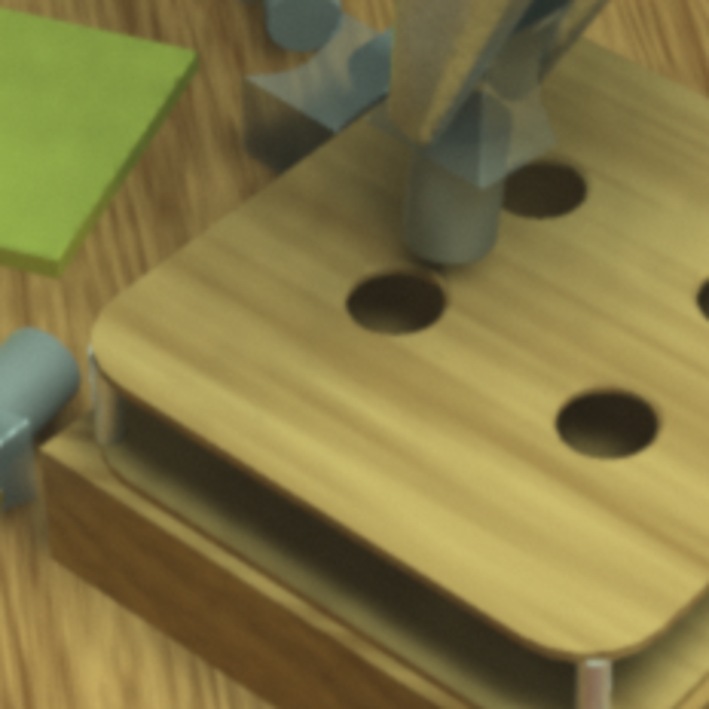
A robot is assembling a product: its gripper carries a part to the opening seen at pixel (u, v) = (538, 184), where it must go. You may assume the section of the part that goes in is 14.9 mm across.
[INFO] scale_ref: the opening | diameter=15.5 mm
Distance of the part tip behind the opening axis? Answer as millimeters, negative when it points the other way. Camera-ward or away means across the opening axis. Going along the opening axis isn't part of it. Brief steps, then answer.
Tip at (449, 237), opening at (538, 184)
Gap along the axis ≈ 3.9 mm
Pushed straight in, it lands at (449, 255)
Its miss has a component of 72.7 px toward the viewer
Scale that way ≈ 4.13 px/mm
Offset = 72.7 / 4.13 = 17.6 mm
Final answer: -17.6
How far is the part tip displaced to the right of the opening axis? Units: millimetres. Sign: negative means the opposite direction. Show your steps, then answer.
Tip at (449, 237), opening at (538, 184)
Gap along the axis ≈ 3.9 mm
Pushed straight in, it lands at (449, 255)
Its miss has a component of 87.9 px to the left
Scale that way ≈ 6.29 px/mm
Offset = 87.9 / 6.29 = 14.0 mm
Final answer: -14.0
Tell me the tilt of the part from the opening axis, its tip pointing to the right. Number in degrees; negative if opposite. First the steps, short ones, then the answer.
Tip at (449, 237)
20 mm back along its center line: (461, 131)
If it were straight, that would be at (450, 138)
The difference has a component of 11.4 px to the right
At about 6.56 px/mm, that's 11.4 / 6.56 = 1.7 mm
Its top leans asin(1.7 / 20) = 5° that way, so its tip points to the left
Final answer: -5
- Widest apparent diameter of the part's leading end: 91 px
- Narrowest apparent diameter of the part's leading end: 54 px
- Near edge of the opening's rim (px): (538, 216)
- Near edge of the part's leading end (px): (448, 264)
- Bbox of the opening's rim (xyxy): [490, 153, 586, 215]
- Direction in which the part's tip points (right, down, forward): [-0.12, 0.84, 0.53]
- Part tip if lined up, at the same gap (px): (539, 165)
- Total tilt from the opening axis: 7 degrees
